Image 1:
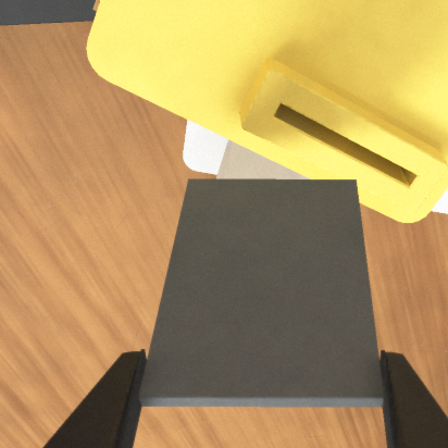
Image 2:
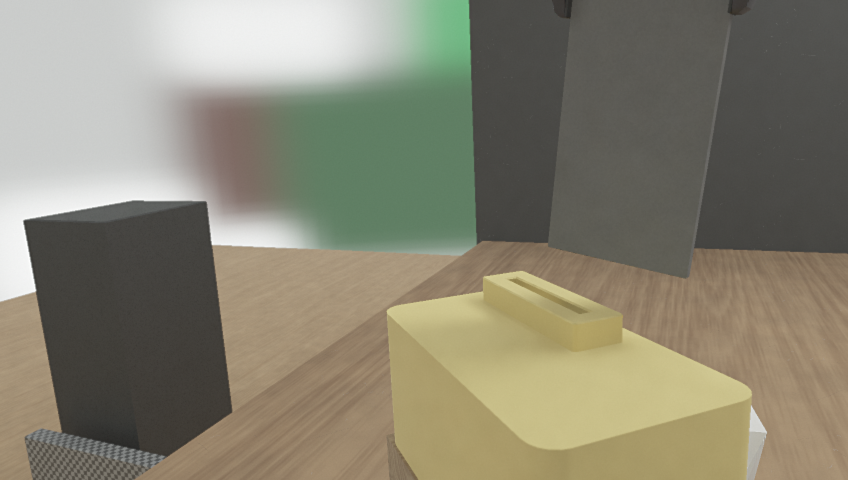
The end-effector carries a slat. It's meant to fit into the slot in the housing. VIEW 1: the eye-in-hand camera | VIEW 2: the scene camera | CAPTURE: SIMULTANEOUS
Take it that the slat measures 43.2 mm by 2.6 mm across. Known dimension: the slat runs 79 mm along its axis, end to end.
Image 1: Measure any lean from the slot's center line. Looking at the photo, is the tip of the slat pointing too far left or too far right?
It's pointing too far right.
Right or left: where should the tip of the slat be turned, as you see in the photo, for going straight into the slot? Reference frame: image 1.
left
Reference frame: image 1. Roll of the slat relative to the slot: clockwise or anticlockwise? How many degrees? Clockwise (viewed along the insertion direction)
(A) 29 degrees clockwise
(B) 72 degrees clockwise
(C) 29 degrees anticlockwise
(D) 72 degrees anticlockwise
C
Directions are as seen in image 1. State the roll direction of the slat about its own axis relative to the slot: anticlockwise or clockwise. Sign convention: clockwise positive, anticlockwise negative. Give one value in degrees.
-29
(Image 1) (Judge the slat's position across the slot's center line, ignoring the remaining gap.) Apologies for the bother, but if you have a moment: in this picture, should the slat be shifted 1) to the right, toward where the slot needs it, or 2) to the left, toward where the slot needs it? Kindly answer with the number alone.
1
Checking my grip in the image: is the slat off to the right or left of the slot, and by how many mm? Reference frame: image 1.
Left, 21.9 mm
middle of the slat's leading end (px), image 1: (272, 183)
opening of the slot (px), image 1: (349, 147)
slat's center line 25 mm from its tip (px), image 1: (270, 235)
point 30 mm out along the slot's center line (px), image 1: (369, 202)
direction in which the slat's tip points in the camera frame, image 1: [0.00, -0.70, 0.71]
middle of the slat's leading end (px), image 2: (613, 261)
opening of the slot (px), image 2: (544, 293)
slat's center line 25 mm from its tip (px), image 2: (624, 178)
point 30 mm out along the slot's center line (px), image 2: (543, 201)
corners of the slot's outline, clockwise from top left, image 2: (506, 278), (515, 276), (591, 311), (580, 313)
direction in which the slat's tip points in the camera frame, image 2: [-0.04, 0.96, 0.26]
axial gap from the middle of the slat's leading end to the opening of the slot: 12.7 mm
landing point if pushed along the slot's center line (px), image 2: (613, 301)
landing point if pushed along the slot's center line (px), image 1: (268, 161)
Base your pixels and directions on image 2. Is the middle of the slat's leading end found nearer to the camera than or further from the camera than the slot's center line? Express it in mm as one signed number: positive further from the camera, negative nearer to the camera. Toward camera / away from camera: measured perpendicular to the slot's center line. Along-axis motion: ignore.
-7.2
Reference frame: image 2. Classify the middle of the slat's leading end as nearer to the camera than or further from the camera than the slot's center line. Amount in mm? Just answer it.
7.2 mm nearer
